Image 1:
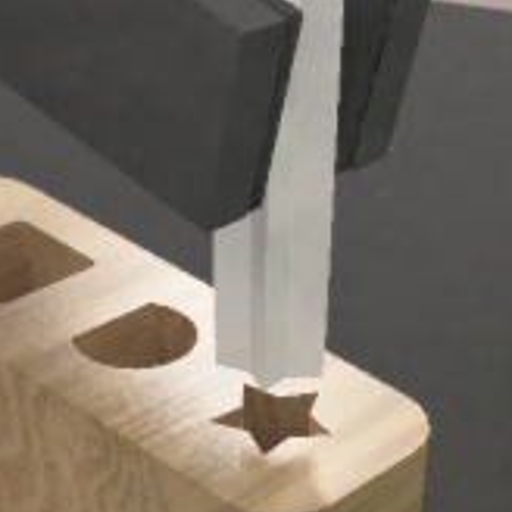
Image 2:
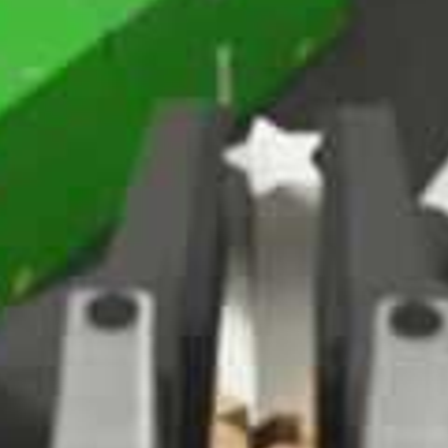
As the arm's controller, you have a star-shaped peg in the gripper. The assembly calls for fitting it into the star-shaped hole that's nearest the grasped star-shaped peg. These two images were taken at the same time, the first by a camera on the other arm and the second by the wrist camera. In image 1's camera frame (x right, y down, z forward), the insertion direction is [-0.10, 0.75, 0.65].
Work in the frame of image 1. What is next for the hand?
It's lined up and straight, so guide it straight in.
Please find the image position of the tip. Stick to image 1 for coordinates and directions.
[271, 361]
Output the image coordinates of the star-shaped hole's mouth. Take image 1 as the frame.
[273, 416]
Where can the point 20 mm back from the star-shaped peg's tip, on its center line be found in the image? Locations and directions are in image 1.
[276, 180]
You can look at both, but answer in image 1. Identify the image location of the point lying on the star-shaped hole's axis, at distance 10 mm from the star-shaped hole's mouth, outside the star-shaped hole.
[276, 335]
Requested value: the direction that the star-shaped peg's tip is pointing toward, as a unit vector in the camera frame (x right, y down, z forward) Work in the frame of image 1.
[-0.10, 0.75, 0.65]
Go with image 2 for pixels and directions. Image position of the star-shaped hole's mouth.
[269, 419]
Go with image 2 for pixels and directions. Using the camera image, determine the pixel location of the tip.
[270, 390]
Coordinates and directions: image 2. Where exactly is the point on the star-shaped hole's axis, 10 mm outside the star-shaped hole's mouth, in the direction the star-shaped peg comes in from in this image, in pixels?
[270, 369]
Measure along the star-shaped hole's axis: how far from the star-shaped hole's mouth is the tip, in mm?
6.6 mm
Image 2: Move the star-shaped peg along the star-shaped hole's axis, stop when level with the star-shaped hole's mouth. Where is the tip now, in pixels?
[269, 423]
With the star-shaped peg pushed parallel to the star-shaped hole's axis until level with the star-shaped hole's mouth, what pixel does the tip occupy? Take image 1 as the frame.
[270, 414]
